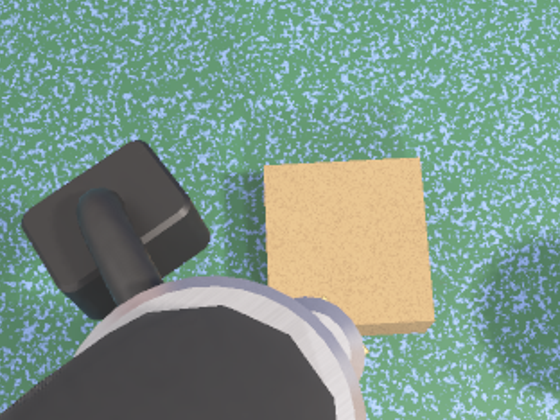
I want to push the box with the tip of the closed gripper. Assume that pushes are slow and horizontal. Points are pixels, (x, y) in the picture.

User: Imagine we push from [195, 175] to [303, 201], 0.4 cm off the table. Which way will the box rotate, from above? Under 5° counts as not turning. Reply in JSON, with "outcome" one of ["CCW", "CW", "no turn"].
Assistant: {"outcome": "CW"}
